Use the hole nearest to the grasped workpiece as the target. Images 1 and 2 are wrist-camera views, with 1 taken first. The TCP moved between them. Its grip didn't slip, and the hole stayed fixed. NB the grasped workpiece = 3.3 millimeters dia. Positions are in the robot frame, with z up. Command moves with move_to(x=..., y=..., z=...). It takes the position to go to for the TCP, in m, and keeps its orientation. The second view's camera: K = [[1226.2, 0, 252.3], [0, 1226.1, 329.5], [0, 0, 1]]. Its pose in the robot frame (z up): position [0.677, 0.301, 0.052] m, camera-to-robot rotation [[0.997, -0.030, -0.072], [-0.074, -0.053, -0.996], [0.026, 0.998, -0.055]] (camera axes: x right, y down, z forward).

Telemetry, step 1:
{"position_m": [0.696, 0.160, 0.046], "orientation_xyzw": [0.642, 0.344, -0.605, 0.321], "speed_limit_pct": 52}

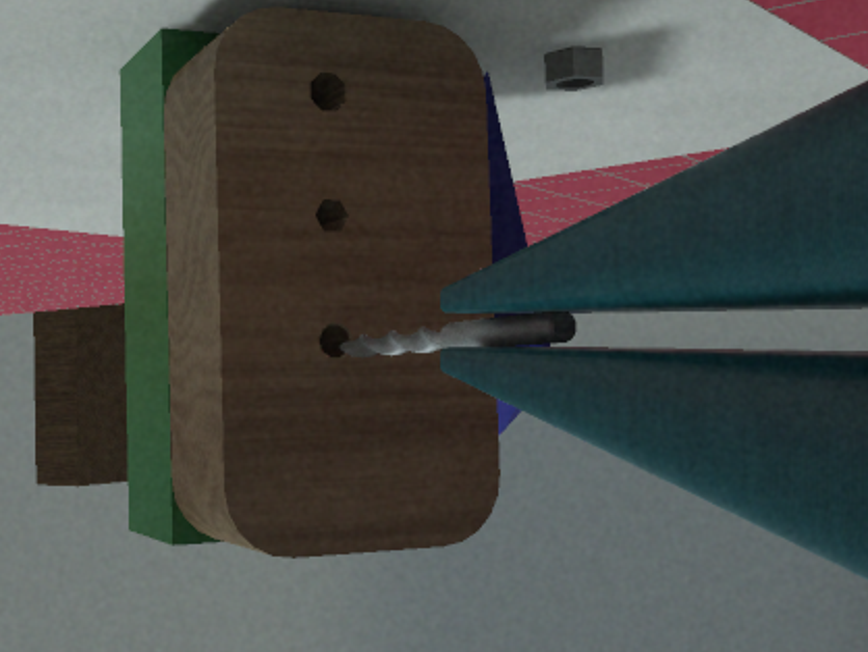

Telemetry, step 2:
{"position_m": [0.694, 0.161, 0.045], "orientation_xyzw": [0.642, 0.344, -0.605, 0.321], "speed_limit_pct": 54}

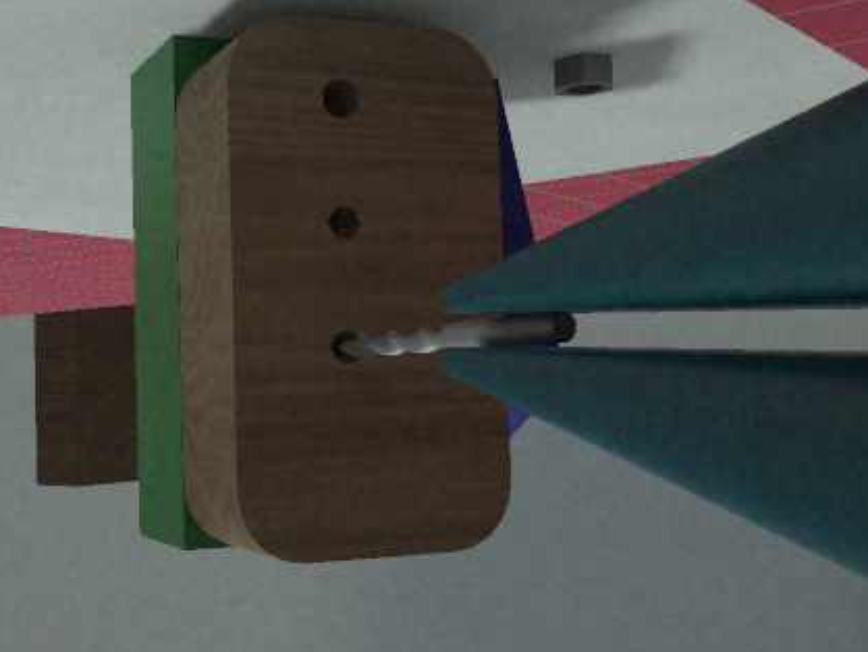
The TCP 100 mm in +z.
move_to(x=0.694, y=0.161, z=0.145)
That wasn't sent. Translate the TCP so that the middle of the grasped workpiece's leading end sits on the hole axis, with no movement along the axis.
move_to(x=0.694, y=0.161, z=0.045)
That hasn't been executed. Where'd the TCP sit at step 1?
[0.696, 0.160, 0.046]
